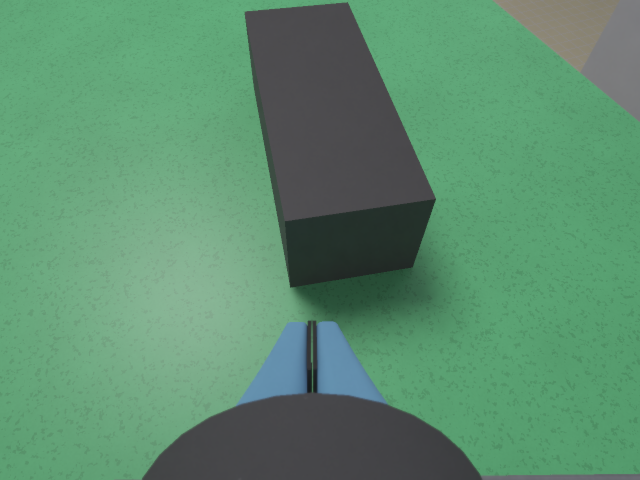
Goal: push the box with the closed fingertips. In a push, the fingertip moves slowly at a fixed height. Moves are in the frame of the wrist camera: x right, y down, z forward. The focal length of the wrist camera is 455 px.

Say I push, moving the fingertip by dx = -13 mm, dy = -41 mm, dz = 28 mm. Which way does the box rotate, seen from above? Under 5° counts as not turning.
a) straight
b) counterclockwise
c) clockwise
c

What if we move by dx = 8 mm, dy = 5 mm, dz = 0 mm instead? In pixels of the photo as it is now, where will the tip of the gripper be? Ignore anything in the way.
[338, 349]

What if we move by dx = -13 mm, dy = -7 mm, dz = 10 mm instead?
[273, 306]

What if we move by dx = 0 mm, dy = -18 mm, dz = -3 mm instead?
[310, 278]

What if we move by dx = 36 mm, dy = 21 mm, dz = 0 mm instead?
[429, 402]

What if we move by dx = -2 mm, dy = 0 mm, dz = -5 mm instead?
[305, 337]

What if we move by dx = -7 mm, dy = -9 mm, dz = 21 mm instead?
[294, 295]
